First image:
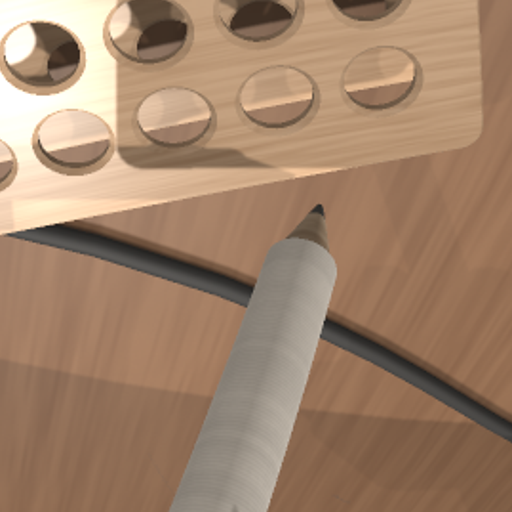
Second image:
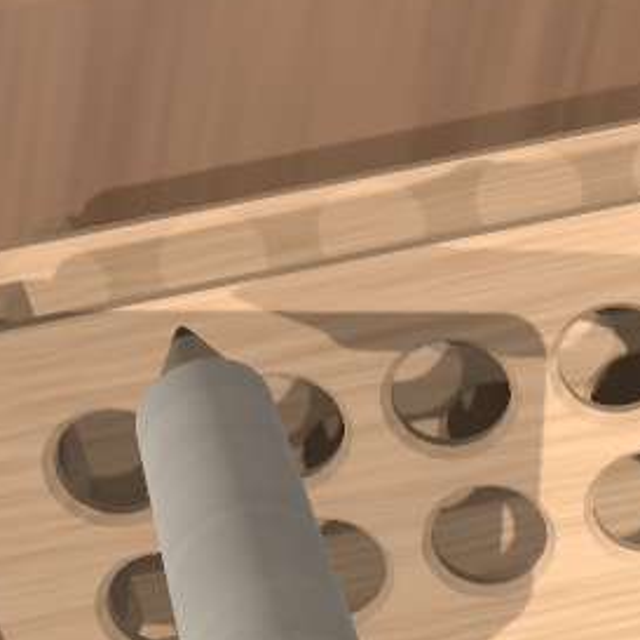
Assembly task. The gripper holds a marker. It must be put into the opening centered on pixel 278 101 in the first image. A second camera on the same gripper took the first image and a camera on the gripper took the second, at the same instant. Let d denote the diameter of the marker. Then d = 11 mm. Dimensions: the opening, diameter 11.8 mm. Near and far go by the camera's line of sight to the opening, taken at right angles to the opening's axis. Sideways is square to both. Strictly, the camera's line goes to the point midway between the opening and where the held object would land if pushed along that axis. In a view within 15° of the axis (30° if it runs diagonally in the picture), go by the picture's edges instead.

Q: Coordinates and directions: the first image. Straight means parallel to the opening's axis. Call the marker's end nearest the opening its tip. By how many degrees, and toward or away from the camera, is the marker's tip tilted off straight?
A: 7 degrees, away from the camera.
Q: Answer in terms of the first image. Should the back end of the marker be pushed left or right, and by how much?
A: Right, 18°
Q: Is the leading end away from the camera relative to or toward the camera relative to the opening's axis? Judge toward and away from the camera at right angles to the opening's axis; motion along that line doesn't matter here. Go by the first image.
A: Away
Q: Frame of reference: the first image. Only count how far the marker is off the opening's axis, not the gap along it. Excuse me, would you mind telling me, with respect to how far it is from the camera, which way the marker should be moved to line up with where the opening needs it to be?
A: Nearer the camera
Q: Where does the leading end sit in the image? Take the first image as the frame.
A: [319, 206]
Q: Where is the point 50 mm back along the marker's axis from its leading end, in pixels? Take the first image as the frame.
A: [241, 447]
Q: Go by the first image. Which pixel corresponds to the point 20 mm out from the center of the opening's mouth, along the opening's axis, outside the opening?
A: [294, 183]
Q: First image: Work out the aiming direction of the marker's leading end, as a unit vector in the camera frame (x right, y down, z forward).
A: [0.37, -0.66, 0.65]
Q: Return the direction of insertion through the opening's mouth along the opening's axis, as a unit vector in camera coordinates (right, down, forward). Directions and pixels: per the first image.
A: [0.05, -0.72, 0.69]
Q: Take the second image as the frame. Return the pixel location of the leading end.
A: [181, 331]
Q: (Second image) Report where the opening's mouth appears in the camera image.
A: [282, 433]
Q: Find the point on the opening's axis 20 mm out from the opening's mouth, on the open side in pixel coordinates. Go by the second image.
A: [244, 552]
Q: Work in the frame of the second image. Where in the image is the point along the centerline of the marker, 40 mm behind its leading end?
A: [256, 598]
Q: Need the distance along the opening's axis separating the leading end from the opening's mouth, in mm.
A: 7.8 mm
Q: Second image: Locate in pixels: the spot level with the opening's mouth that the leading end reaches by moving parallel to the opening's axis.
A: [200, 293]
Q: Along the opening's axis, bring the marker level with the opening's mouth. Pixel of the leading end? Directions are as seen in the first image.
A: [313, 176]
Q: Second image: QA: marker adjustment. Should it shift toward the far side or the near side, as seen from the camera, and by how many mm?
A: Far side, 11.5 mm
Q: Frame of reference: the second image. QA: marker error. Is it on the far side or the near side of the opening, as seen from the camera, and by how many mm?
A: Near side, 11.5 mm
